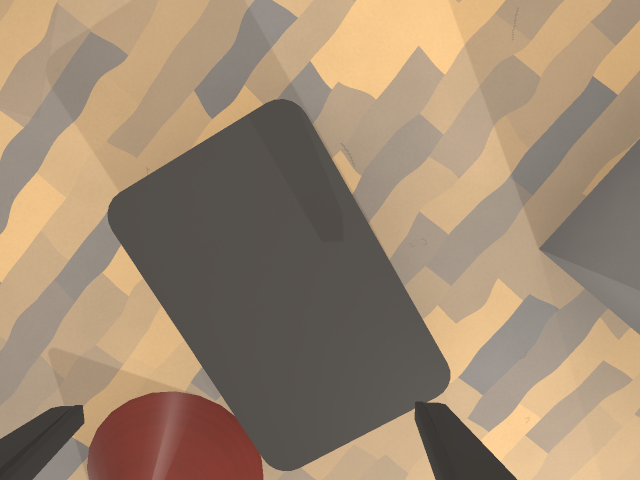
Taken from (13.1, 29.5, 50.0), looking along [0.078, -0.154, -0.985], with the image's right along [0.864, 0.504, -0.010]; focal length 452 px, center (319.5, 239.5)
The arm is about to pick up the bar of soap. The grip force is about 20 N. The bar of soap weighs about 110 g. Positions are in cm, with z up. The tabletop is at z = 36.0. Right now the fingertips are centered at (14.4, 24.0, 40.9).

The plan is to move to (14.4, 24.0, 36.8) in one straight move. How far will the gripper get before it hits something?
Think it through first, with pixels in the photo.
Path of the gripper's tip: (248, 411) to (270, 338)
Height above the table: 4.9 cm to 0.8 cm
After 2.4 cm, a finger hits the bar of soap at (403, 368).
Answer: About 2.4 cm

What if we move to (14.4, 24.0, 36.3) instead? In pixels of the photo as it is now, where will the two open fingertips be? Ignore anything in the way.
(160, 333) and (385, 330)

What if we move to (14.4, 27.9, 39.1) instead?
(191, 247) and (484, 242)

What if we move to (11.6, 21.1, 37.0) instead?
(28, 376) and (261, 373)
